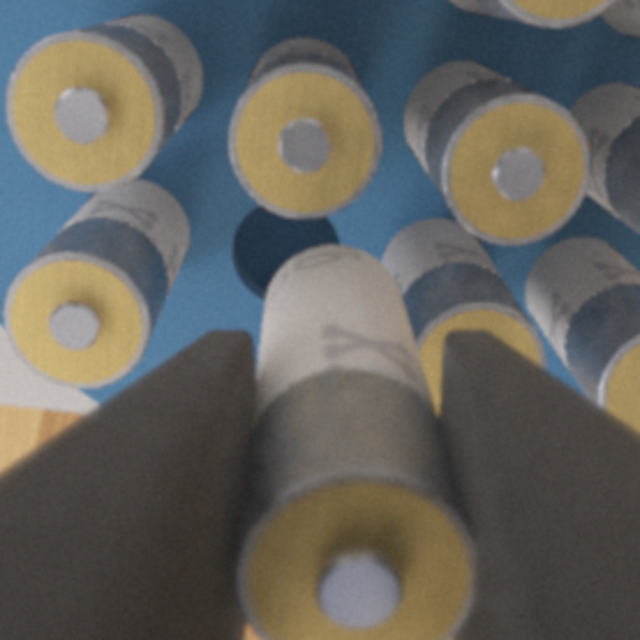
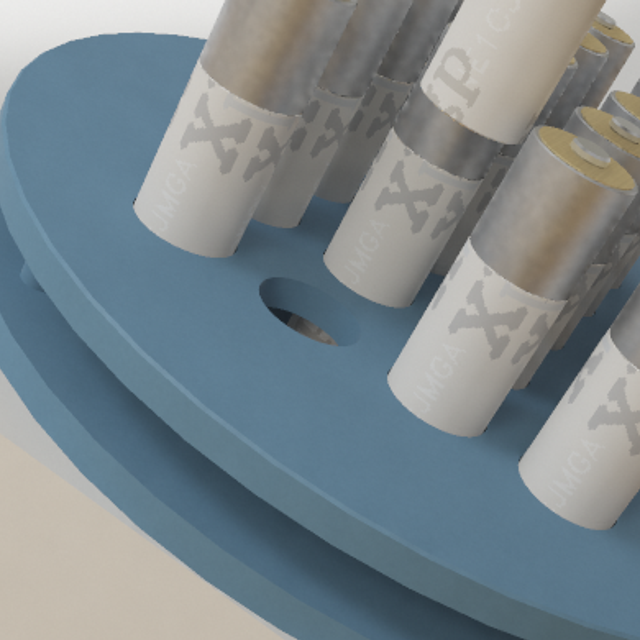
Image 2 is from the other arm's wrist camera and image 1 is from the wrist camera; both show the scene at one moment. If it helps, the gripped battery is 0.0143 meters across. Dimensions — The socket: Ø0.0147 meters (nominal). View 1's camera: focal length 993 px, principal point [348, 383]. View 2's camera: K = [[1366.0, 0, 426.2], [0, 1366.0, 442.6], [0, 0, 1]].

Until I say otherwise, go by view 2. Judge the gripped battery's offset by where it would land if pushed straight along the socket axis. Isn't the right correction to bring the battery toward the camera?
Yes

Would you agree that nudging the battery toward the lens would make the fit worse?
No

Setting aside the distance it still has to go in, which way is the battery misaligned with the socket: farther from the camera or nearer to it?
Farther

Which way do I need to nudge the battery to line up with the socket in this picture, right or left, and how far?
Left, 5.7 mm
